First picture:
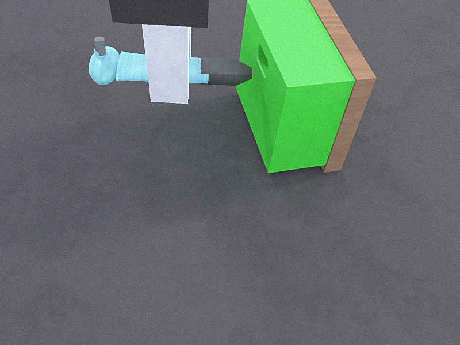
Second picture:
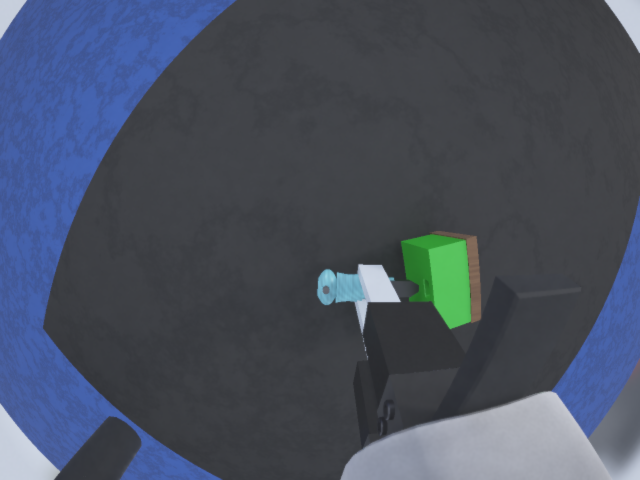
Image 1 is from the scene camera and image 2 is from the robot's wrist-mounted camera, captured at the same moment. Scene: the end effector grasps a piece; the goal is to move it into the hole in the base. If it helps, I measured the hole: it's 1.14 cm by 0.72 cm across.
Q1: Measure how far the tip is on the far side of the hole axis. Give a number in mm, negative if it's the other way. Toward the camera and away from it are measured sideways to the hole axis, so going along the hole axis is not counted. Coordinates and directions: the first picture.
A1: 3.7
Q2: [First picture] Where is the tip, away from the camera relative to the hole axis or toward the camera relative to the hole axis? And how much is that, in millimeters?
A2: away, 3.7 mm
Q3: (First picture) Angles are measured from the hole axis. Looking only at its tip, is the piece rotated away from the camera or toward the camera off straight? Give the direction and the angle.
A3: Toward the camera, 11°
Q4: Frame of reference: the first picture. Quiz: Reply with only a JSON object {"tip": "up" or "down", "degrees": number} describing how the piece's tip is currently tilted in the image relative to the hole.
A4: {"tip": "down", "degrees": 8}
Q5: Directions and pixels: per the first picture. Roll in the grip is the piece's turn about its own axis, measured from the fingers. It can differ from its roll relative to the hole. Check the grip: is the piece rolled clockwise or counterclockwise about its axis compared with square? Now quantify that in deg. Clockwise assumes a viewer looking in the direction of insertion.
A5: counterclockwise, 20°
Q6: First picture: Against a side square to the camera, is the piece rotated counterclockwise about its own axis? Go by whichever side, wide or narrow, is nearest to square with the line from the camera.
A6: no
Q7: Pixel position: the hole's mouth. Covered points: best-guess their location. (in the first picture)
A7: [262, 60]
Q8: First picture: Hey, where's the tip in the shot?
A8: [252, 73]
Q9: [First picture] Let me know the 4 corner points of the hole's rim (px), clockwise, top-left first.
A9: [259, 43], [267, 62], [265, 78], [256, 58]
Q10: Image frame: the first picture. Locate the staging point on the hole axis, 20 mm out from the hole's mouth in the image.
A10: [210, 65]
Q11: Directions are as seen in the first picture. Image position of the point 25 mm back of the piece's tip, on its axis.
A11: [186, 69]
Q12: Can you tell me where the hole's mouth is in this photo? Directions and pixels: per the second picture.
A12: [426, 289]
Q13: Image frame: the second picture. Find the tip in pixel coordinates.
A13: [418, 288]
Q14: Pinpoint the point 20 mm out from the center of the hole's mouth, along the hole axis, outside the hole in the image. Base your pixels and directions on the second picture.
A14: [395, 297]
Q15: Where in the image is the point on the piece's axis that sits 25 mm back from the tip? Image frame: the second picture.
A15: [378, 288]
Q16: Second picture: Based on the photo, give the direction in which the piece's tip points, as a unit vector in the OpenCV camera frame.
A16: [1.00, 0.04, 0.01]
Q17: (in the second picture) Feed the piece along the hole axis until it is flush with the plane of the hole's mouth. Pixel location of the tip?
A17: [423, 287]
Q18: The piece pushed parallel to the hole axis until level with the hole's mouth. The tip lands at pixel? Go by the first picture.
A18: [260, 72]
